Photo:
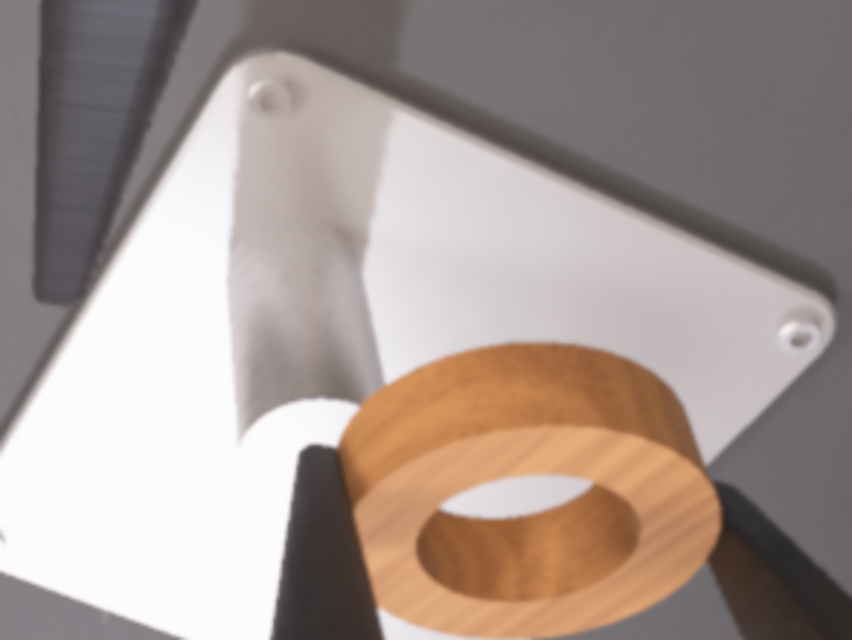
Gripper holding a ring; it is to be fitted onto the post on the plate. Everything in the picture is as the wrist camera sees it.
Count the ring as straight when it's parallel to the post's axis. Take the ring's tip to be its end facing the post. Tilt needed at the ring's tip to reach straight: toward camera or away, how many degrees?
Away, 9°
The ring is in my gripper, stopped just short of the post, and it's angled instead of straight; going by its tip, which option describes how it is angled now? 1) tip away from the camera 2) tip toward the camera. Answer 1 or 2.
2
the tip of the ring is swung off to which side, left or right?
right
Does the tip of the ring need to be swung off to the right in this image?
No.
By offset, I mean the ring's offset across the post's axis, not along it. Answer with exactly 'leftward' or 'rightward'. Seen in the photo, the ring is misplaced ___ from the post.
rightward
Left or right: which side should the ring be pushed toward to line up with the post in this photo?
left
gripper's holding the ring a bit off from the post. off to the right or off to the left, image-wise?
to the right
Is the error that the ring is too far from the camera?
No
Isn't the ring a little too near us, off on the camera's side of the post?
Yes
